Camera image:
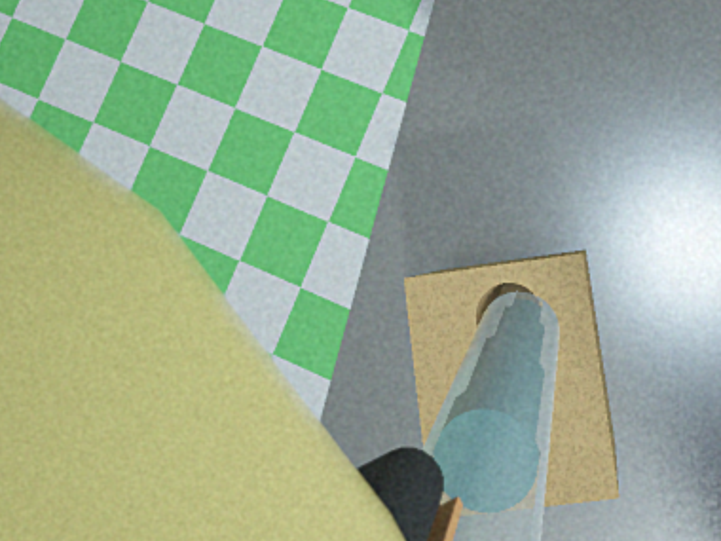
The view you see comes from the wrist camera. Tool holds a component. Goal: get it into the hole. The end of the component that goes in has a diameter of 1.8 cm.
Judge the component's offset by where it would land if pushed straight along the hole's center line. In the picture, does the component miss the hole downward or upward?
It misses upward in the picture.
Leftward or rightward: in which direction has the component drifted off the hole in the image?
Rightward
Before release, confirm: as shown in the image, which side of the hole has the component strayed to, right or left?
Right
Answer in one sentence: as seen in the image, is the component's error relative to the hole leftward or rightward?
Its error is rightward.
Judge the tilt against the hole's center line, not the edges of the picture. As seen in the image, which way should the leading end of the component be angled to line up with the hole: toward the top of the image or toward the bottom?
bottom
